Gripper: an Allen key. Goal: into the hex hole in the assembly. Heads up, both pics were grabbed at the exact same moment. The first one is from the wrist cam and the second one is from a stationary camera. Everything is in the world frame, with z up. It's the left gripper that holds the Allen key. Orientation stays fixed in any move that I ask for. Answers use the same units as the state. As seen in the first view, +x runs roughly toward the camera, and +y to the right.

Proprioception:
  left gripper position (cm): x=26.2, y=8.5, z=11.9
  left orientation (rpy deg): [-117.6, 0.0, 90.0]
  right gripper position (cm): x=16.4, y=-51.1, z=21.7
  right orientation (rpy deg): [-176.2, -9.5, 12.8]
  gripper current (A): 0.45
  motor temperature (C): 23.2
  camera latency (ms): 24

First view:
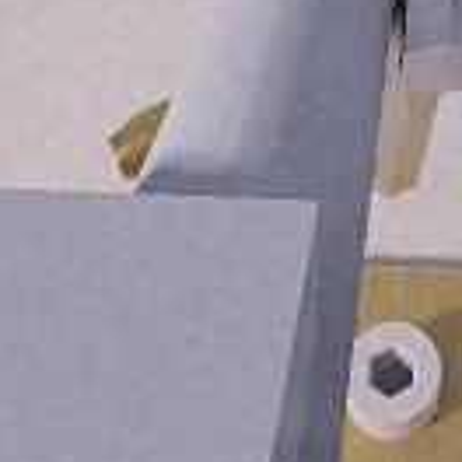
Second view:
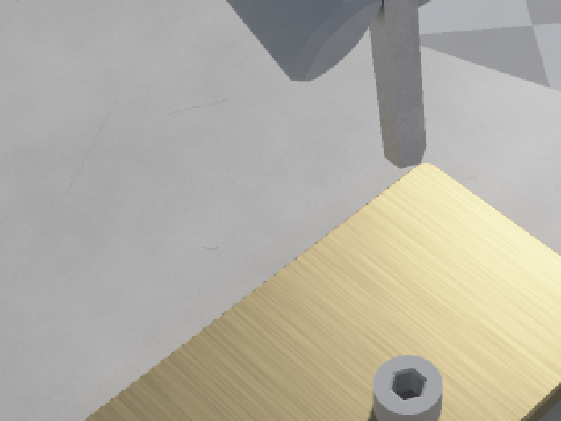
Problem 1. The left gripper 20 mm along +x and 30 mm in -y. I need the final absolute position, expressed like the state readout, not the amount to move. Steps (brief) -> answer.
Now at x=26.2, y=8.5, z=11.9
Move by x=2.0, y=-3.0, z=0.0
x: 26.2 + 2.0 = 28.2
y: 8.5 - 3.0 = 5.5
z: 11.9 + 0.0 = 11.9
So: x=28.2, y=5.5, z=11.9
